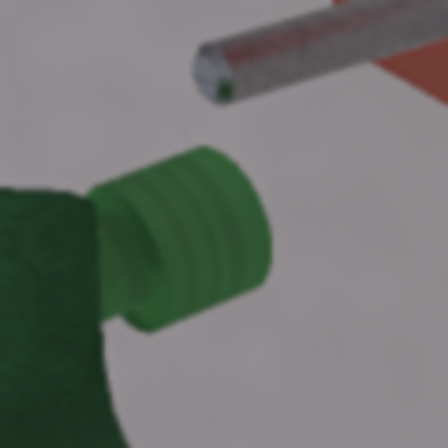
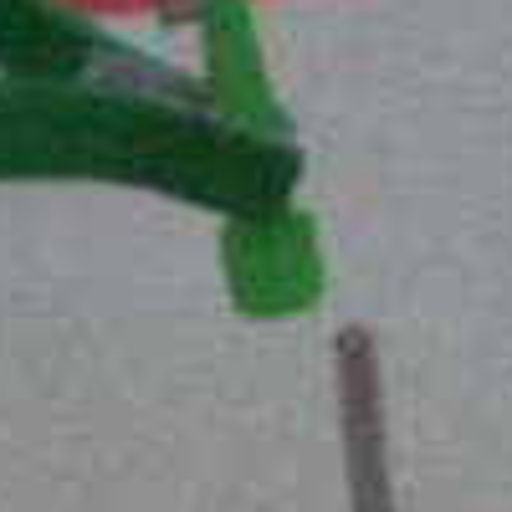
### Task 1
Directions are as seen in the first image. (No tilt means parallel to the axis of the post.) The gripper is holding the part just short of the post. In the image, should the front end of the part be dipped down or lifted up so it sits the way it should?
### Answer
down

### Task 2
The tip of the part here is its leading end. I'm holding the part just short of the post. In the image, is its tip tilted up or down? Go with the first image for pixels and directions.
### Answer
Up

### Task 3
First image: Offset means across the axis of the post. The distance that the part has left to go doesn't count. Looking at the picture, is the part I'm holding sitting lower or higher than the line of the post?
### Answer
lower

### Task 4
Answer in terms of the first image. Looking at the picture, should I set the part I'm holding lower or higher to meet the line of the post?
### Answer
higher

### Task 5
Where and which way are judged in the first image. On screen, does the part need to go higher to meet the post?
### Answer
Yes
